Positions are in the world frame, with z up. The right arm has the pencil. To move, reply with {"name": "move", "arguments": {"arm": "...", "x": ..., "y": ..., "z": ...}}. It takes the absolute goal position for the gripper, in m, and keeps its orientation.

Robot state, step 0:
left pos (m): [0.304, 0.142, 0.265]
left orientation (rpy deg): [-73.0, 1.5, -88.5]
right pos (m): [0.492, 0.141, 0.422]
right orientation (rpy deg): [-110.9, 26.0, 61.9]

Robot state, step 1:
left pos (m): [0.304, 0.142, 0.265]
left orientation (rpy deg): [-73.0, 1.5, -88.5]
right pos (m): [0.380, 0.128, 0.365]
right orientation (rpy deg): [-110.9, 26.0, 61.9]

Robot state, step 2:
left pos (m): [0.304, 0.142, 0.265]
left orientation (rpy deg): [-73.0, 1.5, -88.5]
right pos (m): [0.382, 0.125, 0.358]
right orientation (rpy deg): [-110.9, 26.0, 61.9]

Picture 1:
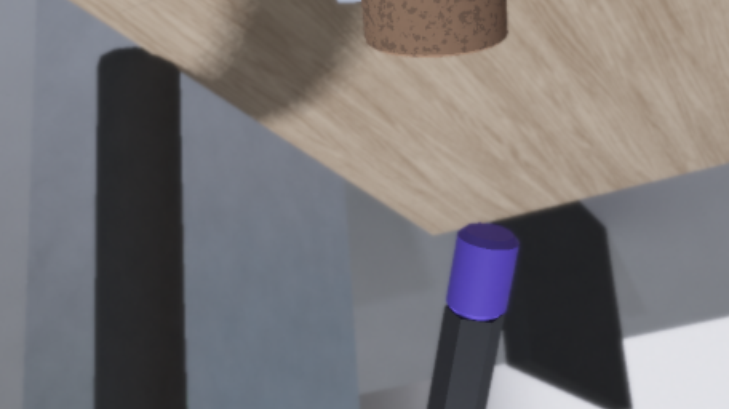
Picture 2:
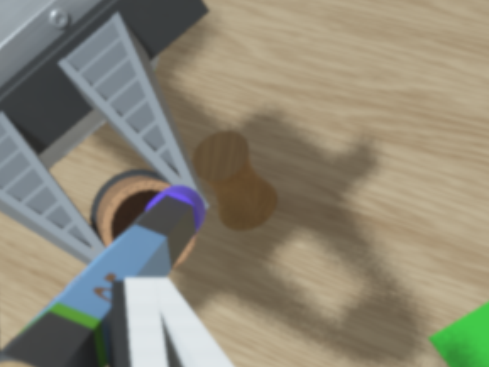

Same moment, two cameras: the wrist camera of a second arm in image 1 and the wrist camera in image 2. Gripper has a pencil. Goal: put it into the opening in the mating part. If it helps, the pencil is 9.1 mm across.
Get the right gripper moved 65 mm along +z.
{"name": "move", "arguments": {"arm": "right", "x": 0.382, "y": 0.125, "z": 0.423}}

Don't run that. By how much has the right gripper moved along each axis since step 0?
[-0.110, -0.016, -0.064]

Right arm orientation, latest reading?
[-110.9, 26.0, 61.9]
